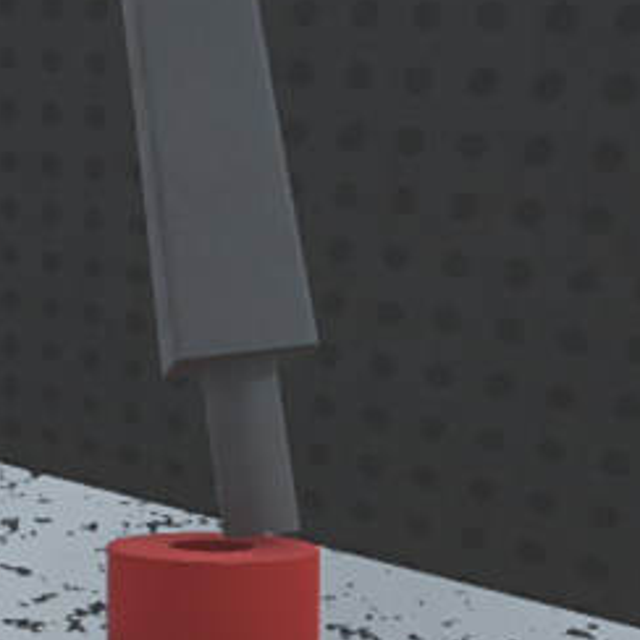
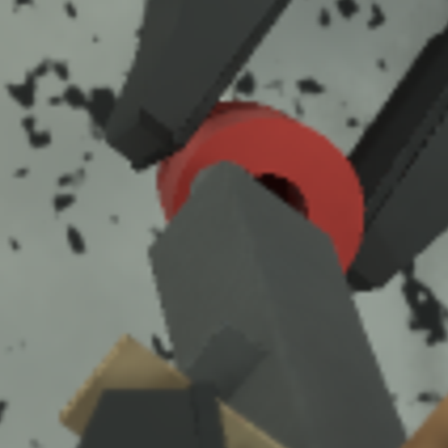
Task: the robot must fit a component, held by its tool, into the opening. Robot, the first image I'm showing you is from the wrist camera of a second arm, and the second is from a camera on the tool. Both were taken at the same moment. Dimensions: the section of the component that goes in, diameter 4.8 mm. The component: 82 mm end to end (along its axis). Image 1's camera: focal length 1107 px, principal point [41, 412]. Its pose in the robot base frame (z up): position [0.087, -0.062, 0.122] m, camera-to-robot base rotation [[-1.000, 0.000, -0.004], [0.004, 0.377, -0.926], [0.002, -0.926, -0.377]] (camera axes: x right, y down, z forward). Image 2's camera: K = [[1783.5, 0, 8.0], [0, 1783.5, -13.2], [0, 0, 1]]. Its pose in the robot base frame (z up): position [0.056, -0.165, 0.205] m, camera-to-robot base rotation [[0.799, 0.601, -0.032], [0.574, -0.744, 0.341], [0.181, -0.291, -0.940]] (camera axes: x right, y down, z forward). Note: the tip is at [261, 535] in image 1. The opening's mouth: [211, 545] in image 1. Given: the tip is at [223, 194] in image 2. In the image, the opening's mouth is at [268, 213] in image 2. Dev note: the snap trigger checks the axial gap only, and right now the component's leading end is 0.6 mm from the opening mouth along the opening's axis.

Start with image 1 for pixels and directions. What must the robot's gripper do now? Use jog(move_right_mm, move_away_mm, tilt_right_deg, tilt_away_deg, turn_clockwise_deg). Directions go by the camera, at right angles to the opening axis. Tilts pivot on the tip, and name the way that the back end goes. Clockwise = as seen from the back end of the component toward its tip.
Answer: jog(-3.1, -1.4, 8, -7, 0)
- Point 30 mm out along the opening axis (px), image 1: [213, 68]
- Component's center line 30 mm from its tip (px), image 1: [198, 90]
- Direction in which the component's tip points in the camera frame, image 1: [0.12, 0.99, -0.12]
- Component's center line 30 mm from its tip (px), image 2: [275, 362]
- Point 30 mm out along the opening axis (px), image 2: [331, 281]
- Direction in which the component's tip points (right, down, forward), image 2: [0.03, -0.18, 0.98]
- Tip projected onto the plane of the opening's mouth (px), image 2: [223, 193]
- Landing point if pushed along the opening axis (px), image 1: [261, 544]
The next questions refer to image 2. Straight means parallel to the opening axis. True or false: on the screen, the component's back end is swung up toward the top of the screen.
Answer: False
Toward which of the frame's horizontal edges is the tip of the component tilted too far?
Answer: Toward the top edge
